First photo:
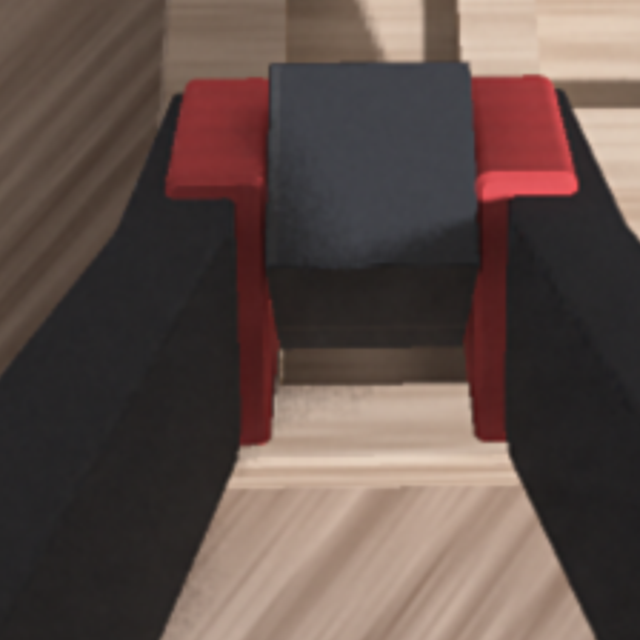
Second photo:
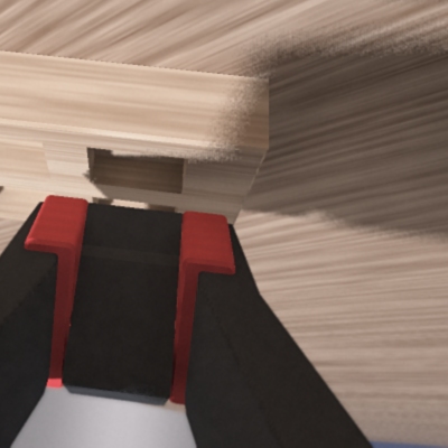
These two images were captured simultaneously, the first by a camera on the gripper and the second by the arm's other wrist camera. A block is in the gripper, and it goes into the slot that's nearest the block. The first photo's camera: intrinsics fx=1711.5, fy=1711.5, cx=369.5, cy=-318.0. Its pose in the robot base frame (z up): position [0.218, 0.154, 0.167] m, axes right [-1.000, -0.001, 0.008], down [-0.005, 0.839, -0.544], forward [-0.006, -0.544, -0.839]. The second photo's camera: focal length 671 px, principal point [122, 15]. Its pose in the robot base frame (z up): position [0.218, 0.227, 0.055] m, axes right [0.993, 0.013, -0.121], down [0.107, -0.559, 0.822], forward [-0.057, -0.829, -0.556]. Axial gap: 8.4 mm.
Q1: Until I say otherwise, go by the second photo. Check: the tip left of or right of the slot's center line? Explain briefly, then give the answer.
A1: Tip at [134, 221], slot at [136, 171]
Gap along the axis ≈ 8.4 mm
Pushed straight in, it lands at [140, 172]
Its miss has a component of 3.8 px right
Scale that way ≈ 5.86 px/mm
Offset = 3.8 / 5.86 = 0.6 mm
Answer: right
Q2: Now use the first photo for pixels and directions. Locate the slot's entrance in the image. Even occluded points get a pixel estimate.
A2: [376, 284]
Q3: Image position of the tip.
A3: [369, 255]
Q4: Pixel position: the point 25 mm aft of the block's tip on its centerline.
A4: [371, 161]
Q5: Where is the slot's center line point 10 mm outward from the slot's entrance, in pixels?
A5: [377, 254]
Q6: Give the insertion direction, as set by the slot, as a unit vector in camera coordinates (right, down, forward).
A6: [-0.01, 0.54, 0.84]
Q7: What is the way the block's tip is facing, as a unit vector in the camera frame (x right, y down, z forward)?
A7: [0.00, 0.55, 0.84]
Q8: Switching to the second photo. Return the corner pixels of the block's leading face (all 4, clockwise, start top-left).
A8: [88, 201], [183, 212], [176, 239], [91, 229]
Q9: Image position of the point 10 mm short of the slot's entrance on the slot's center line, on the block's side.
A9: [129, 230]
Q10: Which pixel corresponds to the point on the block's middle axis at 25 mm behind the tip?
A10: [116, 394]
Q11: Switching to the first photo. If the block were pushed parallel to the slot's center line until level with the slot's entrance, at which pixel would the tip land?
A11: [368, 281]
